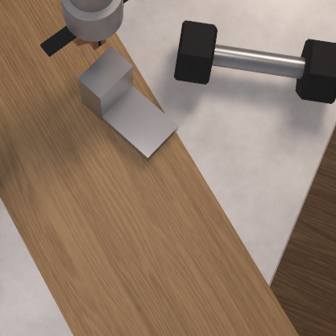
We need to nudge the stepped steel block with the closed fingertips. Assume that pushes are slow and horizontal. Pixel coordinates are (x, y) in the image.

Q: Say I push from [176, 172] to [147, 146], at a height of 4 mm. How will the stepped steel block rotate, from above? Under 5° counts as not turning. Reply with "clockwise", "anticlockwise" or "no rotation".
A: no rotation
